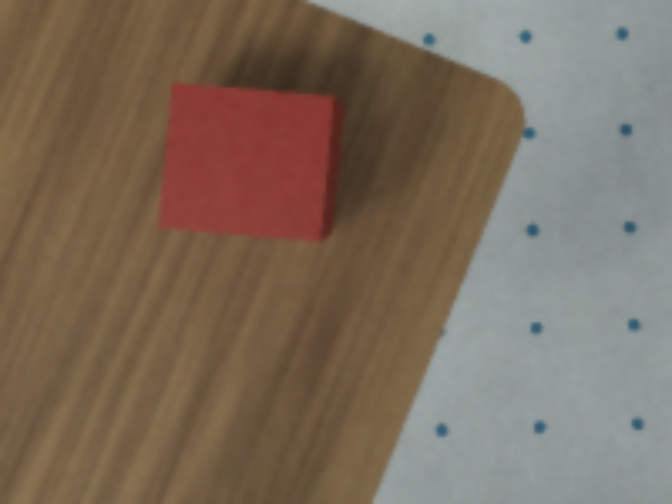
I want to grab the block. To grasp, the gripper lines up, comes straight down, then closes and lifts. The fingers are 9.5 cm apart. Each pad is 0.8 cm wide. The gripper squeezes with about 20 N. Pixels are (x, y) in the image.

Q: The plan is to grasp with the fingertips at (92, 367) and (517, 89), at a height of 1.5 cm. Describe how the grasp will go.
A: It slips out as the fingers close.
